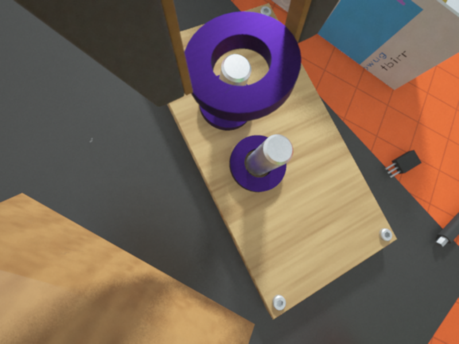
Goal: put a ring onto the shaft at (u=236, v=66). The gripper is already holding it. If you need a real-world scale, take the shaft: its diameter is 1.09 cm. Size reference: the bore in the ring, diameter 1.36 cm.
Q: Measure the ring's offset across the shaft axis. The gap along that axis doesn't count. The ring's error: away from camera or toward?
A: Toward the camera.

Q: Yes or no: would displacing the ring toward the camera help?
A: No

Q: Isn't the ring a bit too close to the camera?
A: Yes

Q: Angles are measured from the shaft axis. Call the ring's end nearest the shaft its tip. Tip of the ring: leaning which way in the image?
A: Right

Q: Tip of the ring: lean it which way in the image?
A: Left
